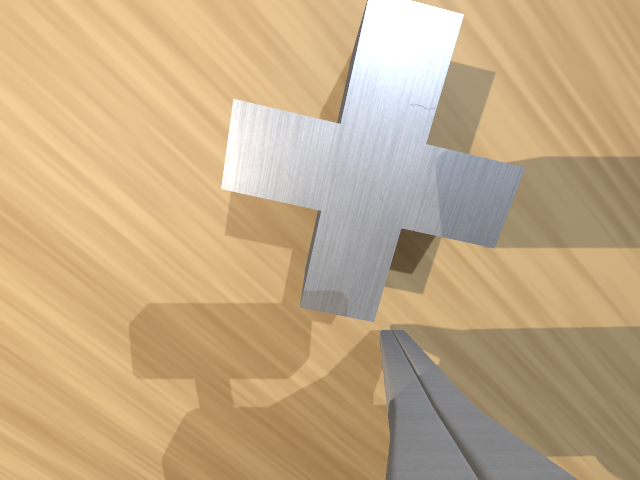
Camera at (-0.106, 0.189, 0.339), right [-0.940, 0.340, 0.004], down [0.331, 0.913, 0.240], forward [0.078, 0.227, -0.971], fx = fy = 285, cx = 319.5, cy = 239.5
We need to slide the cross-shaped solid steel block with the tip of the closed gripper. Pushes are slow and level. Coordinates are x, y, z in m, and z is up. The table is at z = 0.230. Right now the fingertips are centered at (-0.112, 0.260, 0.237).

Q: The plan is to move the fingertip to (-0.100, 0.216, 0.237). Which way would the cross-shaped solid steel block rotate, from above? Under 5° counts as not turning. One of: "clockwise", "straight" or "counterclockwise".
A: clockwise

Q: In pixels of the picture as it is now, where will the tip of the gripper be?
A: (329, 246)

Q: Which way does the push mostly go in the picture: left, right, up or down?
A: up

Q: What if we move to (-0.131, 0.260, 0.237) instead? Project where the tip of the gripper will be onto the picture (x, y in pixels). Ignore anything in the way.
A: (438, 319)

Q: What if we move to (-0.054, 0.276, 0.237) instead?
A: (273, 406)
